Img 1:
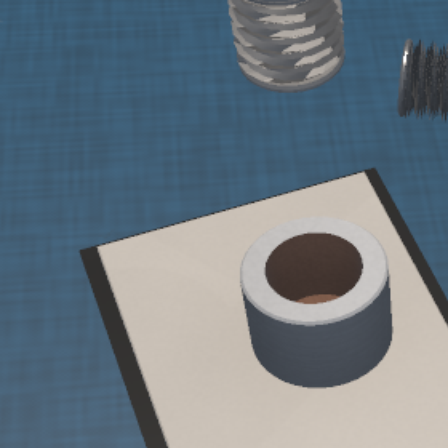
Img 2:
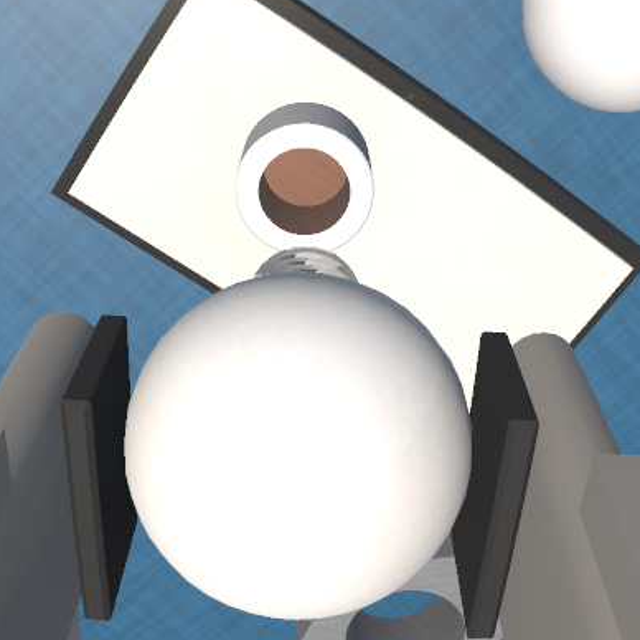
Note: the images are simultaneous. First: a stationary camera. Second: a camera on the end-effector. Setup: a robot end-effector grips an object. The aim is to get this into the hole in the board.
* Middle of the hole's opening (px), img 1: (314, 267)
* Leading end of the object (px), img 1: (292, 60)
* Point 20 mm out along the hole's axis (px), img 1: (301, 167)
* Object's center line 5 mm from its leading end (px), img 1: (288, 28)
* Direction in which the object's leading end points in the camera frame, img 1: [0.00, 0.61, 0.79]
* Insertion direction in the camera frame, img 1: [0.00, 0.61, 0.79]
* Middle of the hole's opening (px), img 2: (304, 192)
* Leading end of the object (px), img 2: (305, 296)
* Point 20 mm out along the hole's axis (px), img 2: (301, 237)
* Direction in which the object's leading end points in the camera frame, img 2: [0.06, -0.42, 0.90]
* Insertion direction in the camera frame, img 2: [0.06, -0.42, 0.90]
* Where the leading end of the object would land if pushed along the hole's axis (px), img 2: (309, 193)
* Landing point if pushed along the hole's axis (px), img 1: (317, 270)

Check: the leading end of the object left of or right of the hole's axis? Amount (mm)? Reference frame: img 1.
0 mm
